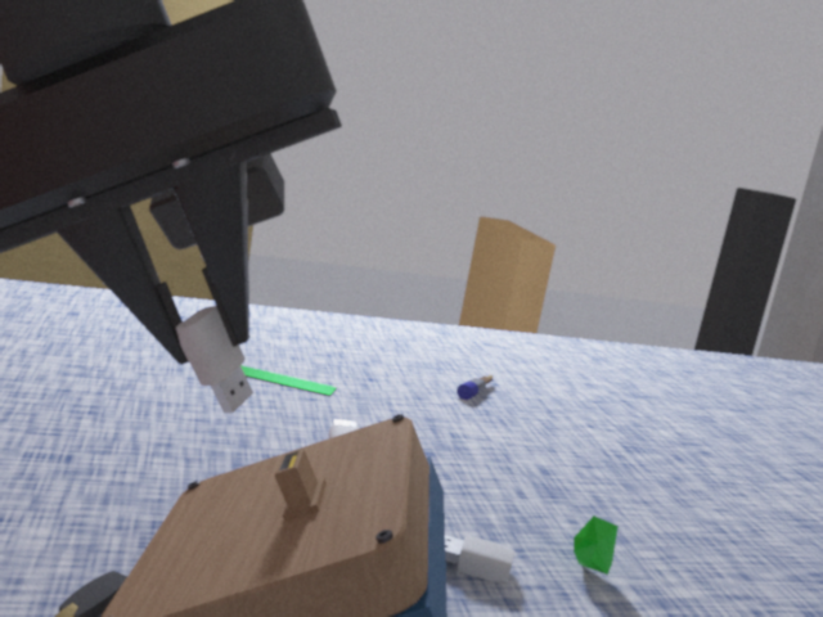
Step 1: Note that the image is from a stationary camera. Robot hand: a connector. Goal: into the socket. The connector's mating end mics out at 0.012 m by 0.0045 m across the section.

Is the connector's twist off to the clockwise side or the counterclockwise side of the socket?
clockwise

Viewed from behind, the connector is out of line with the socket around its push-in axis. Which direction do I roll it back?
Counterclockwise

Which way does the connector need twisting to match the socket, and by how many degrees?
Counterclockwise, 26°

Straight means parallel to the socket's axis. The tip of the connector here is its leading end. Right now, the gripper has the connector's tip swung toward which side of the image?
Right

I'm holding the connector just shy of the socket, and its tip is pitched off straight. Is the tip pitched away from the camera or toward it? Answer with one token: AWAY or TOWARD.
AWAY

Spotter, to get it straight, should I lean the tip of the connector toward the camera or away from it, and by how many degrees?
Toward the camera, 6°

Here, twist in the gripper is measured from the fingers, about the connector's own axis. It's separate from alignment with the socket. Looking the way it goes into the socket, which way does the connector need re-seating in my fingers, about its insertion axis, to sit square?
Counterclockwise

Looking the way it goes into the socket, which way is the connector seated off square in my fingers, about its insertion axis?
Clockwise

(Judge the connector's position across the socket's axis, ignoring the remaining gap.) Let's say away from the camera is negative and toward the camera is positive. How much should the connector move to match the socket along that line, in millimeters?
+13.0 mm

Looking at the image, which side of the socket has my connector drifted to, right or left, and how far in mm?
Left, 7.4 mm
